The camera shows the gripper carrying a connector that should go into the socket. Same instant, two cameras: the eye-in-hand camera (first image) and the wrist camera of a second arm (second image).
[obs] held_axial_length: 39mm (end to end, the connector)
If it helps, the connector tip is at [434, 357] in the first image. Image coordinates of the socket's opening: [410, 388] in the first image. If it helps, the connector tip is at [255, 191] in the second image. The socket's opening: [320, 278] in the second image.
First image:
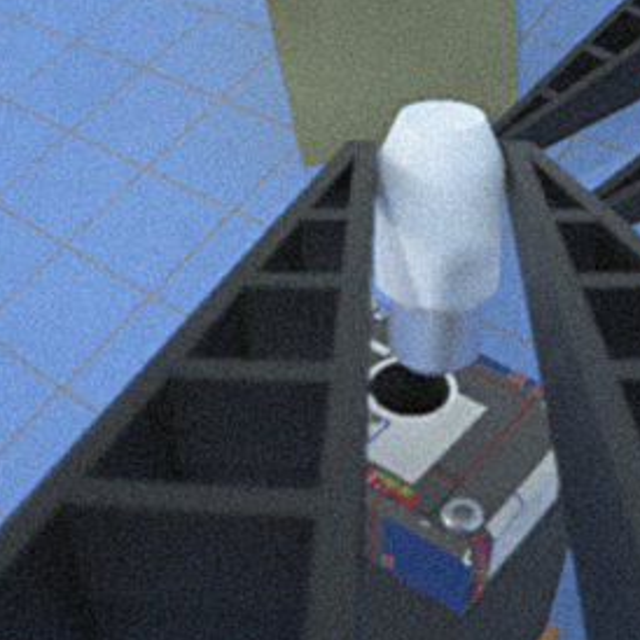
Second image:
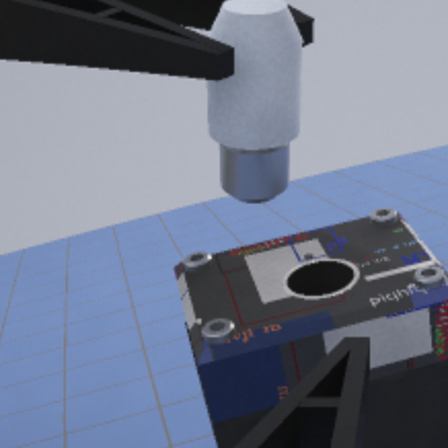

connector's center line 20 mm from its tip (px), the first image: [438, 242]
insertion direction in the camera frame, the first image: [-0.05, 0.87, 0.48]
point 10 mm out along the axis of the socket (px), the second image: [313, 235]
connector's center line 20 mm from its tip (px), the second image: [254, 100]
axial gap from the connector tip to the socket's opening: 19 mm
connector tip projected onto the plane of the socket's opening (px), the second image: [269, 271]
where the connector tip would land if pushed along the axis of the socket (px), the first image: [427, 439]

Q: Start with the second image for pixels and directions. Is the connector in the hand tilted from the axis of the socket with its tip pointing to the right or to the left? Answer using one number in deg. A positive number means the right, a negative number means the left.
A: -8

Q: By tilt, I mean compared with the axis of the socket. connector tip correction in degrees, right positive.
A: 8

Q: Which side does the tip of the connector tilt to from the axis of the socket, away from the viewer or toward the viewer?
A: away

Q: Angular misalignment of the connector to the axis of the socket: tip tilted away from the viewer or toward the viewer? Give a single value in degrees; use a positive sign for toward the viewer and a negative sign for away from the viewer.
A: -6

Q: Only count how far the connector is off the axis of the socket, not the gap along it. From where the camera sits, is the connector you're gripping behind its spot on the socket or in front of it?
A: Behind

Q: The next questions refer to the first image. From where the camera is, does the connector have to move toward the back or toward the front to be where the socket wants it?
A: back

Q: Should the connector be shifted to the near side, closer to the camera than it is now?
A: No

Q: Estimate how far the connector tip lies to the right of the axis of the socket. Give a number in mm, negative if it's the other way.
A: 4

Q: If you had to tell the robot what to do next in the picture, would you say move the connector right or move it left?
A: I'd say move it left.
